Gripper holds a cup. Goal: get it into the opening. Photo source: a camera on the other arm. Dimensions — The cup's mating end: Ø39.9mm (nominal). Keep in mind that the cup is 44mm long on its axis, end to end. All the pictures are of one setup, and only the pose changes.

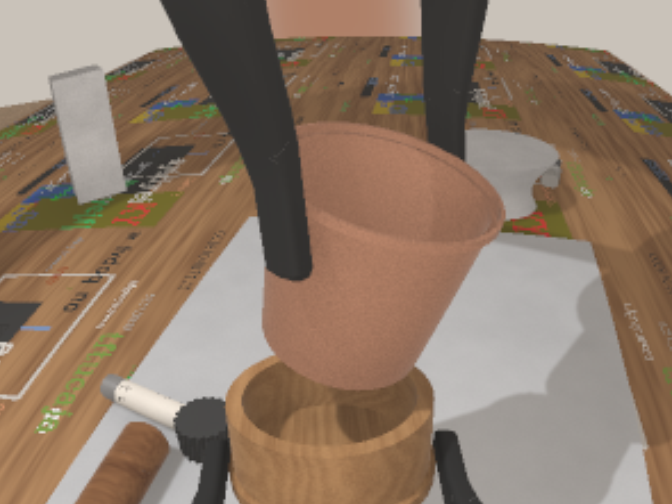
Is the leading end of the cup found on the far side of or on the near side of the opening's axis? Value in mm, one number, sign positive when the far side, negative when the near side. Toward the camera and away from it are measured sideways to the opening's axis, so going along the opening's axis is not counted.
7.3

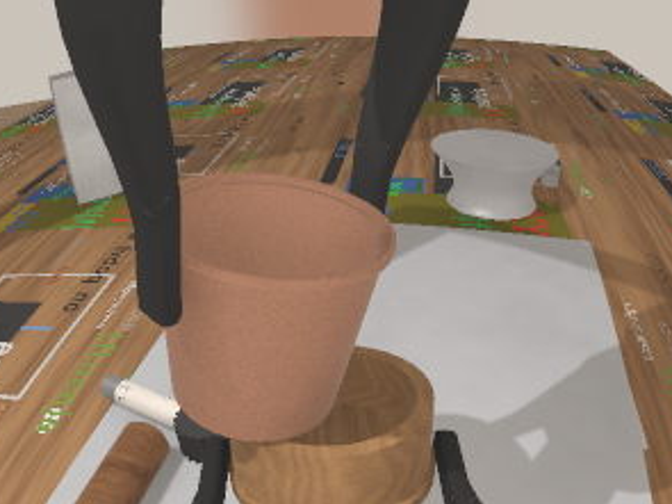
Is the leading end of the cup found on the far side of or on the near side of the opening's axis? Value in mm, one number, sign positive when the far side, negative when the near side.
-0.6

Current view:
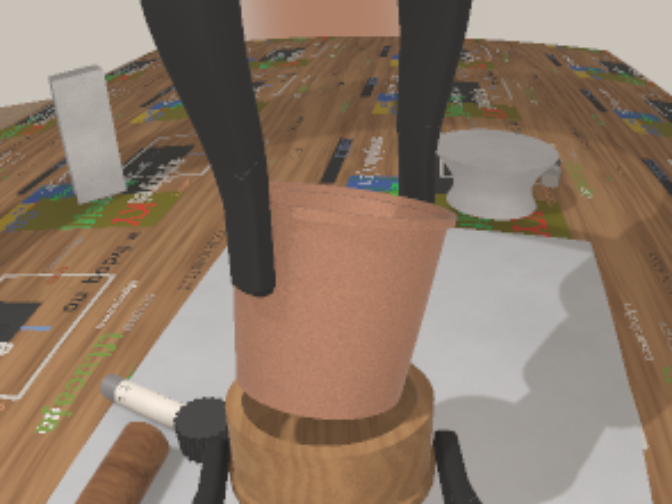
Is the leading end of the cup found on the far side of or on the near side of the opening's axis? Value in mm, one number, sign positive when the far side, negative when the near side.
-2.3
